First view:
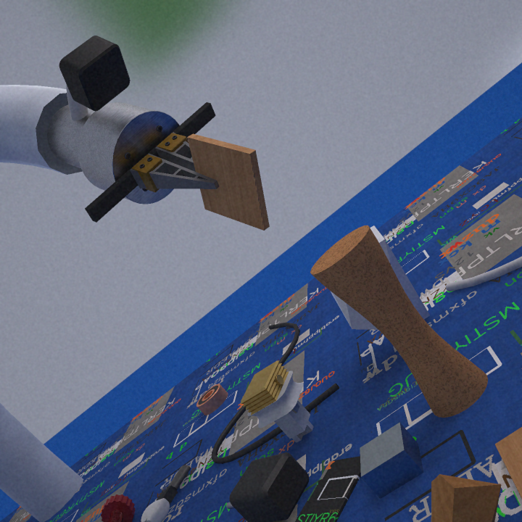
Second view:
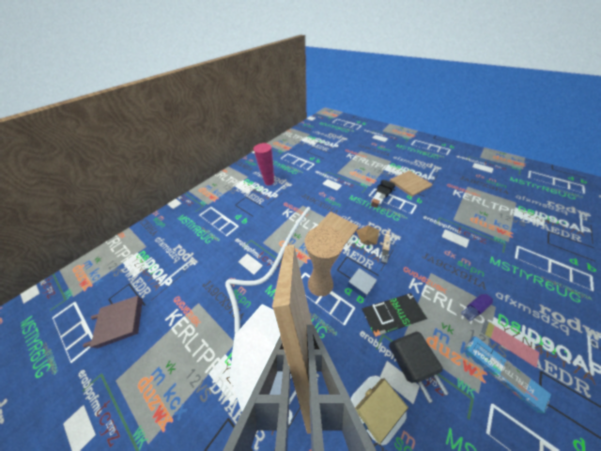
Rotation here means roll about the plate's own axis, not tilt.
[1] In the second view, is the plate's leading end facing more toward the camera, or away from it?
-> Away

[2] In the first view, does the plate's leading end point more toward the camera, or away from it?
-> Toward

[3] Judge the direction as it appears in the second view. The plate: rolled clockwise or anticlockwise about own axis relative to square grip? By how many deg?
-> Anticlockwise, 12 degrees

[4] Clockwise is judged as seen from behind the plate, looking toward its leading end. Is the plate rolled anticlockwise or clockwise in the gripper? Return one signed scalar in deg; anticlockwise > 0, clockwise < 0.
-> 12

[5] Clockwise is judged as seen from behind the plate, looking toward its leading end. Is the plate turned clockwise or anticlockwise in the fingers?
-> Anticlockwise
